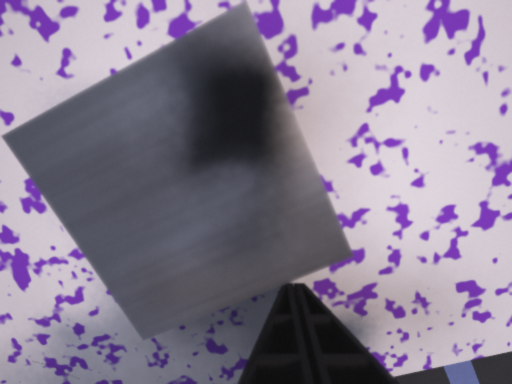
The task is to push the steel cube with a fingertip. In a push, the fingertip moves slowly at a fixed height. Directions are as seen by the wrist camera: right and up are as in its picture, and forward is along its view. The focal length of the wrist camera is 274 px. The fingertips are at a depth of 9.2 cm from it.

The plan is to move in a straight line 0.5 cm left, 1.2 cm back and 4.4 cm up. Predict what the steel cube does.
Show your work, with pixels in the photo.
The push goes from (293, 306) to (280, 173).
In the photo, it goes mostly up.
The center of mass is at (209, 173). Projected to the push's height, it's at (217, 165).
The push's line passes right of the center of mass.
Pushing up, right of the center of mass, turns it counterclockwise.
Answer: It slides, and turns counterclockwise by about 25° (seen from above).

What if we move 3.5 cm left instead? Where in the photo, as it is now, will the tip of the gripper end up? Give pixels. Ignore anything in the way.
(189, 306)
